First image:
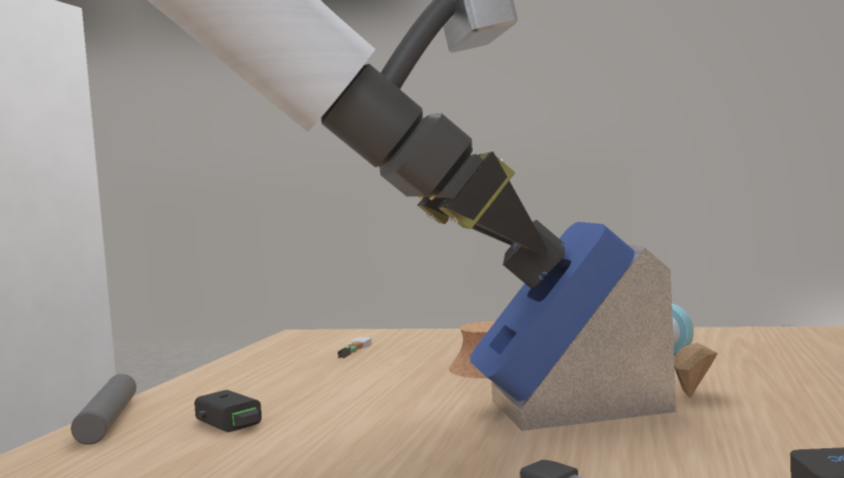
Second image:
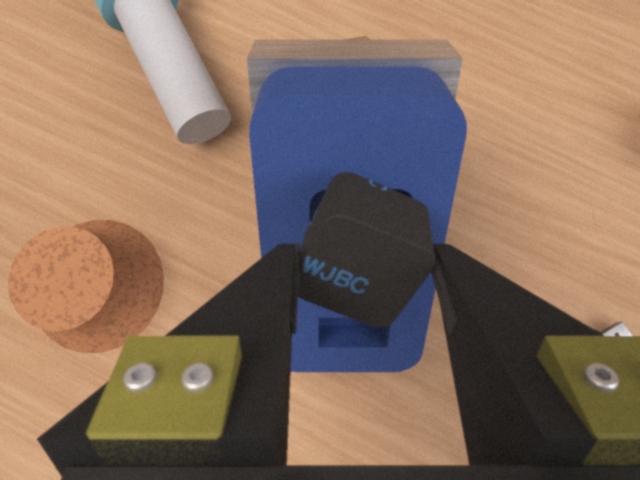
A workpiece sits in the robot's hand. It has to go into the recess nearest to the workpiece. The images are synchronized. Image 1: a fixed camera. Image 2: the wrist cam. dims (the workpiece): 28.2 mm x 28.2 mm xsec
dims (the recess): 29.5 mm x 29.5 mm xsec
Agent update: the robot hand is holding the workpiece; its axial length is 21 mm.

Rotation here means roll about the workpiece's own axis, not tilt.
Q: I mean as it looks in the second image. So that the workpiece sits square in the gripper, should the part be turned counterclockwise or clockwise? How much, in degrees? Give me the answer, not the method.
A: Counterclockwise, 22 degrees

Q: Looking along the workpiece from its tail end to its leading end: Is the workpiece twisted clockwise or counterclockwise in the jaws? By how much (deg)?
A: Clockwise, 22 degrees

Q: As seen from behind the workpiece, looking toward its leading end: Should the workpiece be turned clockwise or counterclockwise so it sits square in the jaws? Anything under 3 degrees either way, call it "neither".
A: Counterclockwise

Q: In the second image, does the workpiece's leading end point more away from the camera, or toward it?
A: Away
